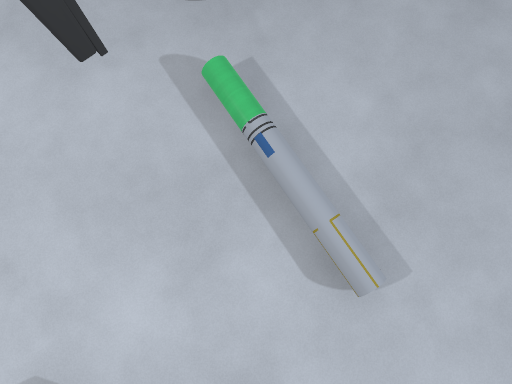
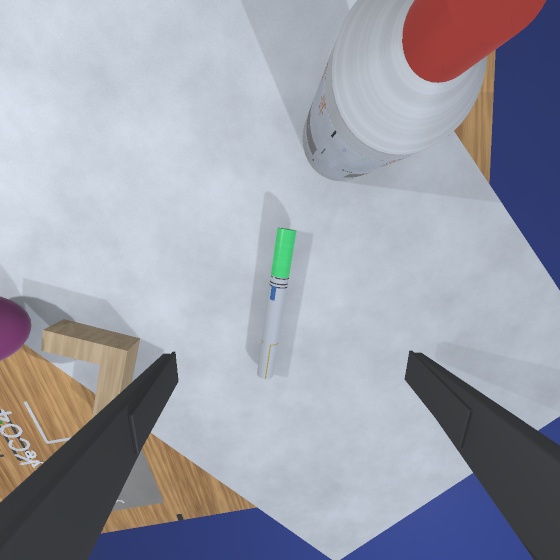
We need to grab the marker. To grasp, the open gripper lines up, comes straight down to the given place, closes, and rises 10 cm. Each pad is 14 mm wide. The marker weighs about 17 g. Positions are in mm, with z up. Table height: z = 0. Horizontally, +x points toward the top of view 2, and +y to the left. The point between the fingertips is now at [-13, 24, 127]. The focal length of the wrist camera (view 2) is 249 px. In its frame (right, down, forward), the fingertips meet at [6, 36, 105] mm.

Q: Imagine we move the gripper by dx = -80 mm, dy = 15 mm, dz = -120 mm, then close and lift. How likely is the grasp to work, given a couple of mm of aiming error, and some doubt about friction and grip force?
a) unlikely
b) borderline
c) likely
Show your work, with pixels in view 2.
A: Open fingertips: [216, 365] and [316, 364]
Their height above the table: 8 mm
Way in: clear.
The fingers overlap it by 8 mm from their tips.
Width at the pads: 17 mm
Once gripped, the pads press on it head-on.
Weight: about 17 g
Center of mass: [275, 306], 61 mm horizontally from the middle of where it's gripped
The pads can hold that.
Answer: c

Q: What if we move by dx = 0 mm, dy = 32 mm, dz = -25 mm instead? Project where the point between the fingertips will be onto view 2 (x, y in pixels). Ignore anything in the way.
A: [227, 338]

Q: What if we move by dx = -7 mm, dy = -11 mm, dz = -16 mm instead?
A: [312, 359]

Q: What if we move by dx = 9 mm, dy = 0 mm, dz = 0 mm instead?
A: [294, 346]

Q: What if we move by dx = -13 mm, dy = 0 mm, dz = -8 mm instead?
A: [291, 380]
